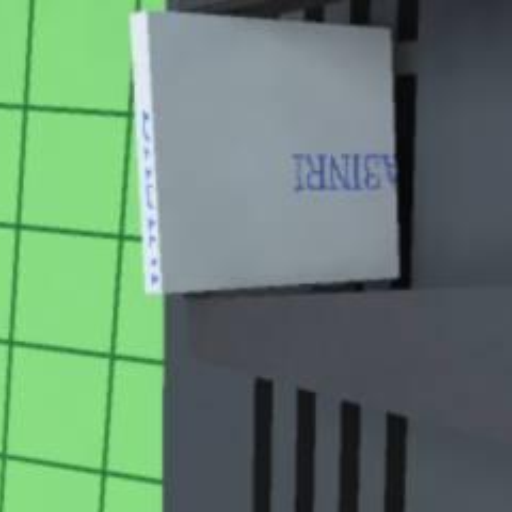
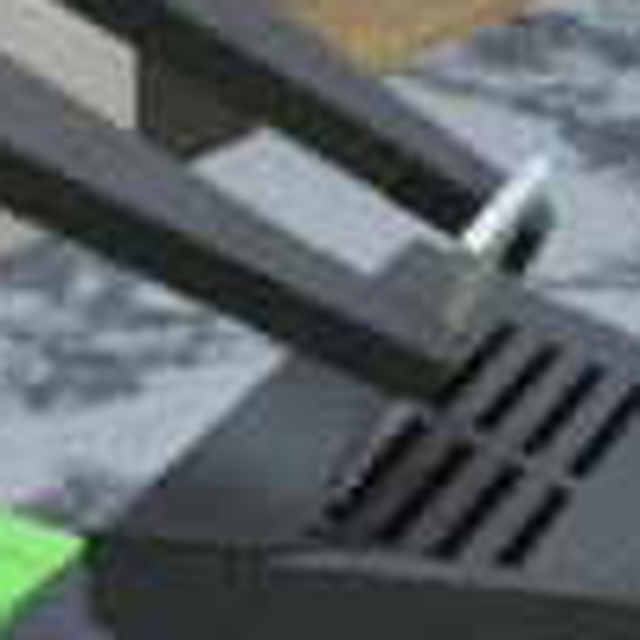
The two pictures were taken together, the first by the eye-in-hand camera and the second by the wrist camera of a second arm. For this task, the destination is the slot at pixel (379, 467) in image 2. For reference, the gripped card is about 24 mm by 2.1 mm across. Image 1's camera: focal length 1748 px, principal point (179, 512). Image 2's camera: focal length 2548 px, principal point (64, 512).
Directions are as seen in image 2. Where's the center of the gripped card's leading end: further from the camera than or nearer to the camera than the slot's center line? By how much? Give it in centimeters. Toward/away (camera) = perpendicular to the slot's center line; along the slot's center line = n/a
nearer, 0.38 cm

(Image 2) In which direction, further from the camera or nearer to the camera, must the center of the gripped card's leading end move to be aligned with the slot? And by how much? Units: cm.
further, 0.38 cm

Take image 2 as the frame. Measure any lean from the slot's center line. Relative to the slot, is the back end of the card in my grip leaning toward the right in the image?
Yes

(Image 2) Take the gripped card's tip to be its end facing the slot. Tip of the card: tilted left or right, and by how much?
Left by 9°

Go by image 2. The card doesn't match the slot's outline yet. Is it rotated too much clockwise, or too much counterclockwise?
It's rotated too much counterclockwise.

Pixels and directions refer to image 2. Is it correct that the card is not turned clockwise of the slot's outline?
Yes
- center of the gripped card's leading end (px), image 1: (388, 155)
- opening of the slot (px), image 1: (402, 198)
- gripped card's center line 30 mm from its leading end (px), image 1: (161, 154)
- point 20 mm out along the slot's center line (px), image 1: (288, 193)
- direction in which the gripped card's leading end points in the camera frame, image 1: [0.74, -0.13, 0.66]
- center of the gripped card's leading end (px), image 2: (368, 447)
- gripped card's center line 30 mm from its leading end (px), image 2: (499, 216)
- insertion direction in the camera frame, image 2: [-0.21, 0.79, 0.58]
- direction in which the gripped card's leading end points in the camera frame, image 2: [-0.35, 0.73, 0.59]
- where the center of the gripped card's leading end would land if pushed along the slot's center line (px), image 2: (357, 480)
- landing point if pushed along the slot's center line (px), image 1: (411, 156)

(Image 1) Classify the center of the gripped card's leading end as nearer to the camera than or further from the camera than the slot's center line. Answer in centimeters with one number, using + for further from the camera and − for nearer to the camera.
-0.06

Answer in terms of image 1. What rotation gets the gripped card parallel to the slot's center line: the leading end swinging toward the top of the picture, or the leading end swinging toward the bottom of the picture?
down

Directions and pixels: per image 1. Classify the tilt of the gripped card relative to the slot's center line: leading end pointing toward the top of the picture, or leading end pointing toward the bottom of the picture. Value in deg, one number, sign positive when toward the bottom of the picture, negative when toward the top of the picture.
-2
